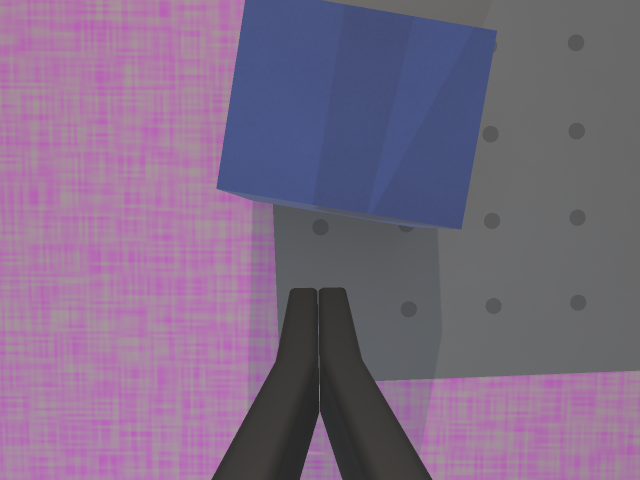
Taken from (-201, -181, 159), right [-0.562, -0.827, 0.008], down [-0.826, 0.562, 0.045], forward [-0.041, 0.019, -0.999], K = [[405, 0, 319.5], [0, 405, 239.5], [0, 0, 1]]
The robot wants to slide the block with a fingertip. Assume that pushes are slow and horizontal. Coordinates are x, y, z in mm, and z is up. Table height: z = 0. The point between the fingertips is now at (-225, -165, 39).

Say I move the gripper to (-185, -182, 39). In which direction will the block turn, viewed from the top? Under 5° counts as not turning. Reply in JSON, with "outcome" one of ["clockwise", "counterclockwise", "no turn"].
{"outcome": "clockwise"}

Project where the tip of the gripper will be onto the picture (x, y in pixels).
(287, 175)

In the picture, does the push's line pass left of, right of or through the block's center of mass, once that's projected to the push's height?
Left of it

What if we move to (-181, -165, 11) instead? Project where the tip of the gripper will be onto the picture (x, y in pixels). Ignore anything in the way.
(250, 201)
